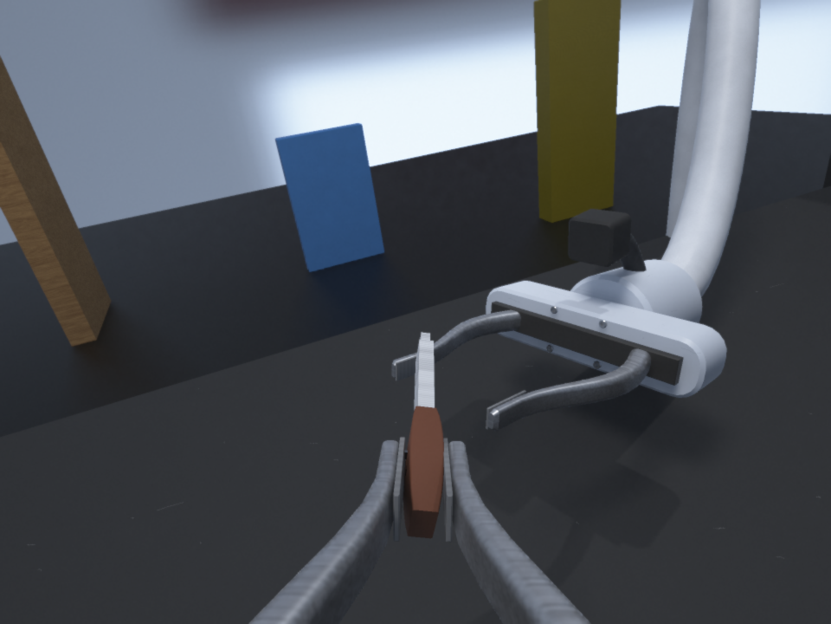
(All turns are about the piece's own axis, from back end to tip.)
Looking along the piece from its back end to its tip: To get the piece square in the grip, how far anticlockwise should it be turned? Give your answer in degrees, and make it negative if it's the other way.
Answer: 8

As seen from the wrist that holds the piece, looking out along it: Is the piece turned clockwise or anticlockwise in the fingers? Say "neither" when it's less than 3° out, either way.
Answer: Clockwise
